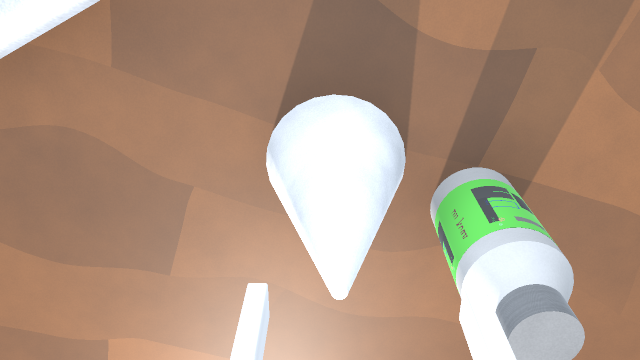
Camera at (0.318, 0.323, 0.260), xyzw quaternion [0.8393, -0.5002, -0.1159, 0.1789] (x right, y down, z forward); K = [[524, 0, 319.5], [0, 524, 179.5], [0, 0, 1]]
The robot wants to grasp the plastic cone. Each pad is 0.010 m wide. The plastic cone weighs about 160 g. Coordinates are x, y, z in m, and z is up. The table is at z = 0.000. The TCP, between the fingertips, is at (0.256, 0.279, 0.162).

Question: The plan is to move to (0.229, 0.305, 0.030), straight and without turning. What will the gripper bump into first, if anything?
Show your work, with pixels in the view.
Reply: Path of the gripper's tip: (364, 298) to (271, 144)
Height above the table: 0.162 m to 0.030 m
After 0.107 m, a finger hits the plastic cone at (337, 175).
Answer: The plastic cone

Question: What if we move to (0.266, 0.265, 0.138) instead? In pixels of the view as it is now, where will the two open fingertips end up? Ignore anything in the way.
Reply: (341, 235) and (505, 236)

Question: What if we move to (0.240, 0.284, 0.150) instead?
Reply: (230, 304) and (399, 306)

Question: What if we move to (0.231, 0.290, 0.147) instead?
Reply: (200, 313) and (362, 315)
